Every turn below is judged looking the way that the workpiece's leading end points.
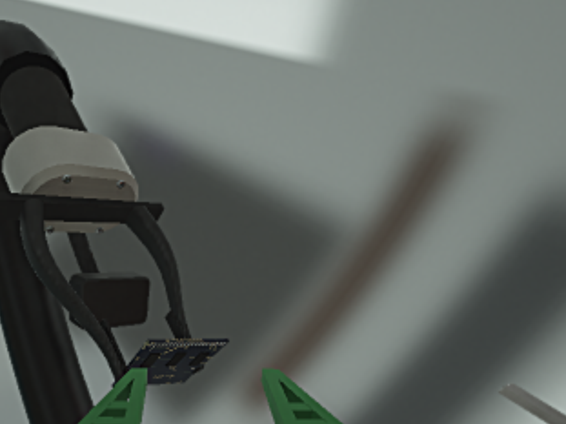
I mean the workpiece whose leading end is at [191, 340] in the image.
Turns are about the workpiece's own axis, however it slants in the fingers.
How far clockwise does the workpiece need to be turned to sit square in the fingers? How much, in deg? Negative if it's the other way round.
10
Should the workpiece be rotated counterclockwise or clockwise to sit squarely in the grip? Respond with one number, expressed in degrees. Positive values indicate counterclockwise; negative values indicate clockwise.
-10
